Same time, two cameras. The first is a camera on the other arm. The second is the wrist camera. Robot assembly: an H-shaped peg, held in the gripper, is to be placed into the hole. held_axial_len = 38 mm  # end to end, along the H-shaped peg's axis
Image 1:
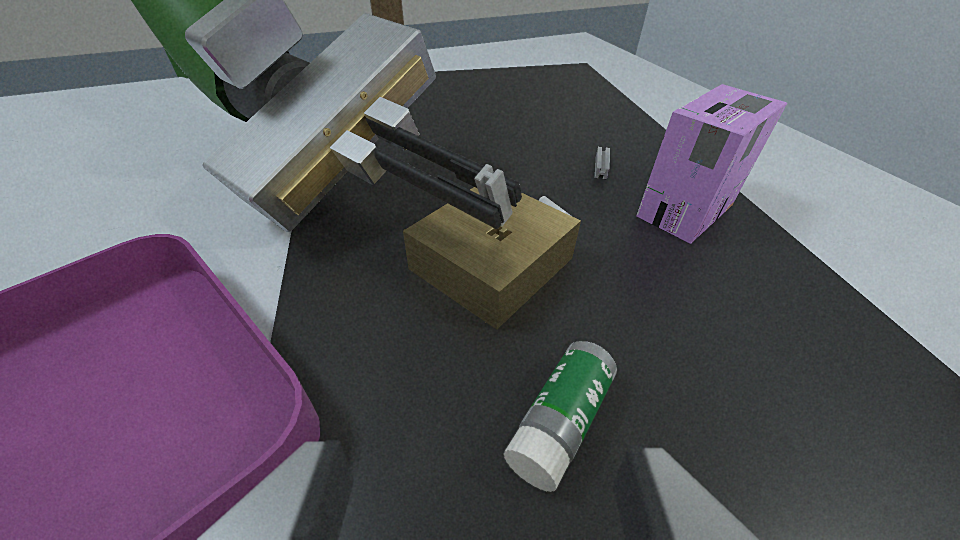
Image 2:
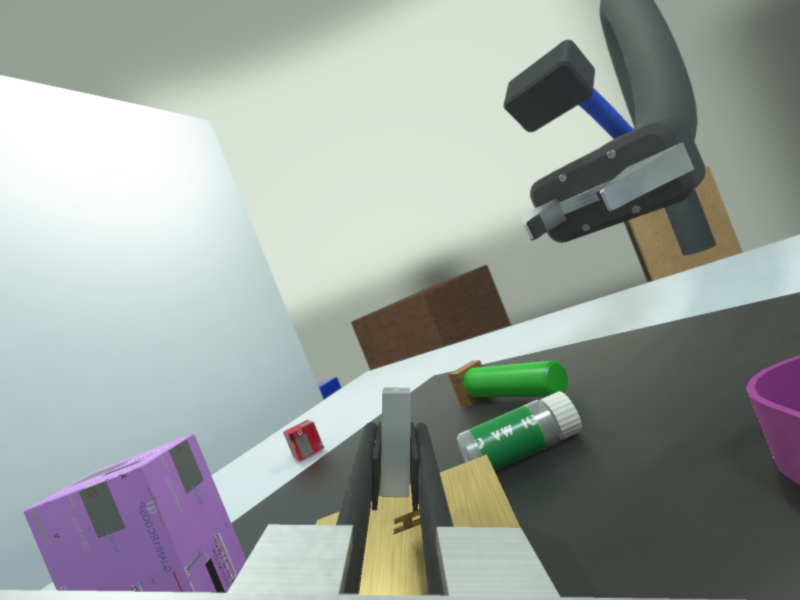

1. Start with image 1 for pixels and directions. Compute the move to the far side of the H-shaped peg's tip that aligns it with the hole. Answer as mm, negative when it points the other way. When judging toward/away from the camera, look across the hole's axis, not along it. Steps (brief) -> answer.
Image 1: bottom at (500, 216), hole at (499, 232)
Image 2: bottom at (395, 492), hole at (407, 521)
Let g be the gap along the axis, d the offset away from image 1's camera, and s the offset to the right in image 1
s ≈ 0.1 mm
In image 1 it looks 9.1 mm out along the axis: 0.78 g + 0.63 d = 9.1
In image 2 it looks 10.6 mm out along the axis: 0.9 g - 0.19 d + 0.39 s = 10.6
Solving: g = 11.7 mm, d = -0.1 mm
So: +0.1
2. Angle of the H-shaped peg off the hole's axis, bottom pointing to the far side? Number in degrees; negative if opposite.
+20
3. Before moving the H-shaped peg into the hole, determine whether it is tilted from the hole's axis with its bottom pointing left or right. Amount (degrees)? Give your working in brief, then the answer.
Bottom at (500, 216)
30 mm back along its center line: (491, 184)
If it were straight, that would be at (503, 170)
The difference has a component of 11.0 px left
At about 1.93 px/mm, that's 11.0 / 1.93 = 5.7 mm
Its tail end leans asin(5.7 / 30) = 11° that way, so its bottom points right
So: right, 11 degrees
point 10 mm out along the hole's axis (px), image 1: (500, 219)
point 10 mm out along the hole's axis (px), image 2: (396, 496)
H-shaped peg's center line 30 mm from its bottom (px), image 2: (396, 410)
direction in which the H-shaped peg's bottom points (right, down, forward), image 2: [-0.01, 1.00, -0.02]
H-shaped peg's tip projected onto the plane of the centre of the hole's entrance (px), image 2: (407, 521)
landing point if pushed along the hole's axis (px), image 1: (499, 232)
